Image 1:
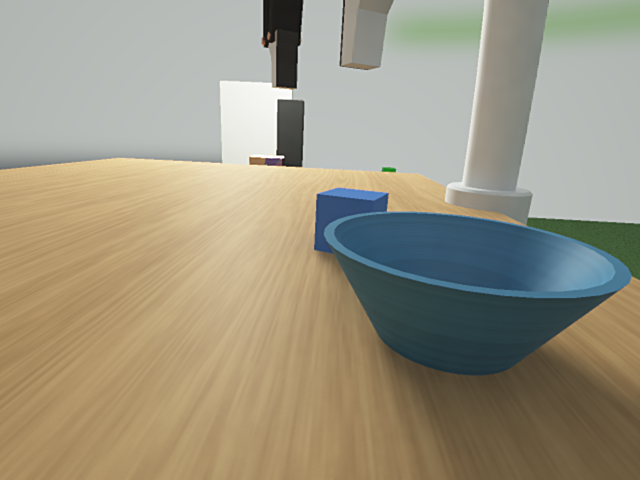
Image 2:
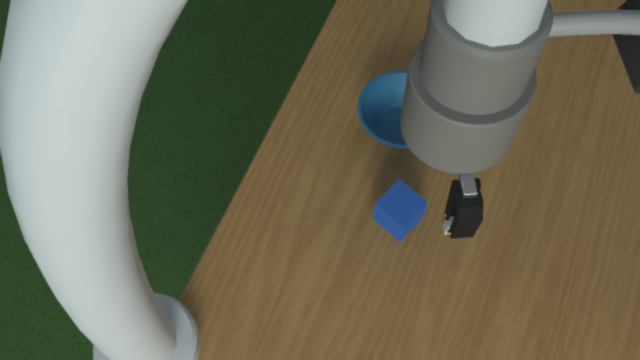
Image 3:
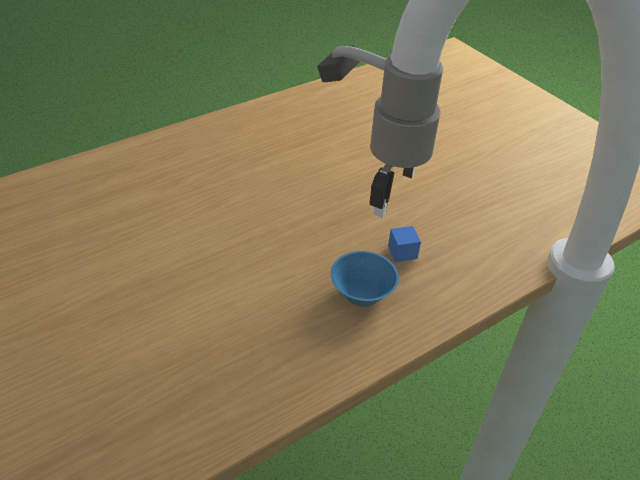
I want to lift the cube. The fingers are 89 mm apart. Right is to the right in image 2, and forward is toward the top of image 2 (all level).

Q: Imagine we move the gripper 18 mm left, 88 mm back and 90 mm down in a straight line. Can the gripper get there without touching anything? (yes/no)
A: no
